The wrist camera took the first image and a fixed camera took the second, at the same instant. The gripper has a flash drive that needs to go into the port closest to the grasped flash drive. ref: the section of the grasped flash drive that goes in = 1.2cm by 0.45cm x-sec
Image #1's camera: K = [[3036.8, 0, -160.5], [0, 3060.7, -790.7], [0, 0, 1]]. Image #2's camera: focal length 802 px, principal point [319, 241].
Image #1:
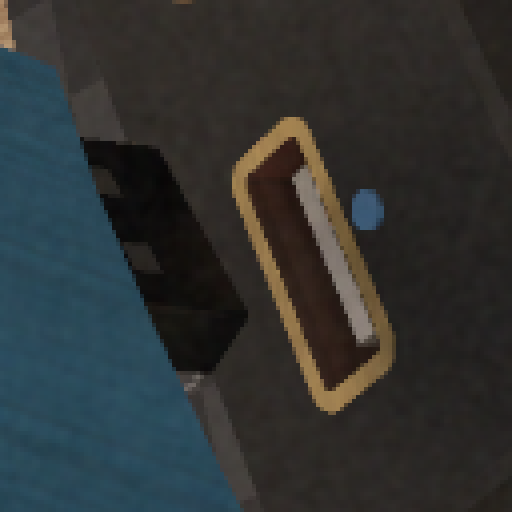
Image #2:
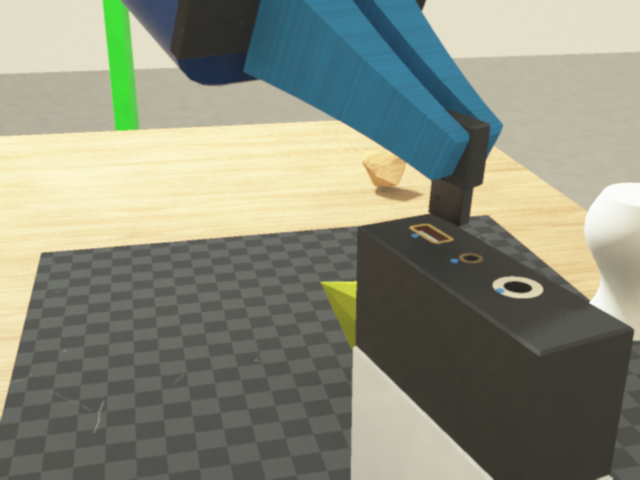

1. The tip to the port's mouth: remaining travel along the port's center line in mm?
4.9 mm
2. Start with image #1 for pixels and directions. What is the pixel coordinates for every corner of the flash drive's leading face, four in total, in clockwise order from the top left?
[159, 144], [253, 316], [212, 377], [121, 203]
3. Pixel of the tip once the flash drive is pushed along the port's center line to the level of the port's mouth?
[252, 259]
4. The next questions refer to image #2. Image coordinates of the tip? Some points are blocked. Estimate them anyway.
[448, 217]
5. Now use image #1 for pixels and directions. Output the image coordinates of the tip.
[185, 258]
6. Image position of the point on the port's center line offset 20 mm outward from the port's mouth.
[19, 257]
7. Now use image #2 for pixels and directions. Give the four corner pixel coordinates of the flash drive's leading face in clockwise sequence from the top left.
[427, 212], [438, 209], [469, 223], [458, 227]
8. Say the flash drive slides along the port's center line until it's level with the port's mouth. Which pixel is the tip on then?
[447, 233]
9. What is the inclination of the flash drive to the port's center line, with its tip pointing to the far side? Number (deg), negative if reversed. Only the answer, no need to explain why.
3
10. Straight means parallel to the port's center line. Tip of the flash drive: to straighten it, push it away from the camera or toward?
Toward
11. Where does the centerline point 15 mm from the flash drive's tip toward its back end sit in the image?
[454, 168]
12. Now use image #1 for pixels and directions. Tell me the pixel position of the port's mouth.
[311, 261]
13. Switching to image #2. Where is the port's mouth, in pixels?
[430, 233]
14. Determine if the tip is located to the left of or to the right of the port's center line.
right
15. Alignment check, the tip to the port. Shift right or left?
left
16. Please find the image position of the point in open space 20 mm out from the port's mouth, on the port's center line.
[434, 166]
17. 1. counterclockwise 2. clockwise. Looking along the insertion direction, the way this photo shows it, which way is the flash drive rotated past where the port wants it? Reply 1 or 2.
1
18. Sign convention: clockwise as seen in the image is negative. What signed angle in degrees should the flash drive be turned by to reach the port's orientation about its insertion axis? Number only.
-14
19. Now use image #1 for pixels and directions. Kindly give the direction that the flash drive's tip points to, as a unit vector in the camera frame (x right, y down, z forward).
[0.84, 0.24, 0.49]
